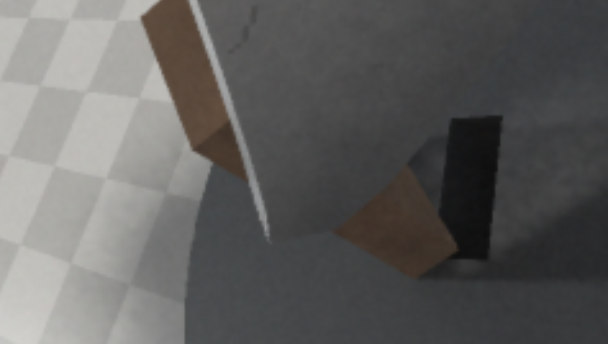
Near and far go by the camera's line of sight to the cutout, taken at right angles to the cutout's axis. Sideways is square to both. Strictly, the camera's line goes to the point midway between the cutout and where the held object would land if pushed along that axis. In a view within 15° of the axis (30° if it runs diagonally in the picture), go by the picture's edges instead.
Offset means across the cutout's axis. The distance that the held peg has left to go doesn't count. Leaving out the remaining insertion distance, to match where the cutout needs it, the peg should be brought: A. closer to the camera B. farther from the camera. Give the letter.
A

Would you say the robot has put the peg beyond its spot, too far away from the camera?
Yes

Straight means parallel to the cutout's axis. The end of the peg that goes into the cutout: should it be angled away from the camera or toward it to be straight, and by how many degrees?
Toward the camera, 2.2°

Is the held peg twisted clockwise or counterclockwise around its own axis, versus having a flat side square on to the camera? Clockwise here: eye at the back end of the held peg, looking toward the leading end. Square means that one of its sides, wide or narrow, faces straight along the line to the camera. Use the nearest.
Clockwise

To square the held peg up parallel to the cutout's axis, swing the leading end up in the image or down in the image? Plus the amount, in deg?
Down, 0.6°

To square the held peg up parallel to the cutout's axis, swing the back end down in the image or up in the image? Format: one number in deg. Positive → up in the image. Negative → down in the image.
0.6

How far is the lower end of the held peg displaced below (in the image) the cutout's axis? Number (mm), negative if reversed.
6.2

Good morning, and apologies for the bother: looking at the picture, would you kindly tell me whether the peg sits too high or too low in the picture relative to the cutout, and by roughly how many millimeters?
Too low, by 6.2 mm

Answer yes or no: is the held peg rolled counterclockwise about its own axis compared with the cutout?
Yes

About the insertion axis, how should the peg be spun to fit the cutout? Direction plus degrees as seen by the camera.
CW 36.5°
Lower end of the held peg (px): (402, 205)
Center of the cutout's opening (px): (468, 185)
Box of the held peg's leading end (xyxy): [352, 138, 459, 279]
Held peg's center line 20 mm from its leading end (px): (308, 140)
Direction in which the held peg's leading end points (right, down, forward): [0.60, 0.40, 0.69]

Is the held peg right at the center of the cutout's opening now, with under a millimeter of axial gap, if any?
Yes
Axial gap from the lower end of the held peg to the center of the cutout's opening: 0.5 mm
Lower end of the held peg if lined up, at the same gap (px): (466, 184)
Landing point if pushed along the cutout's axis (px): (404, 207)
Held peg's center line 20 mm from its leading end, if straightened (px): (305, 134)
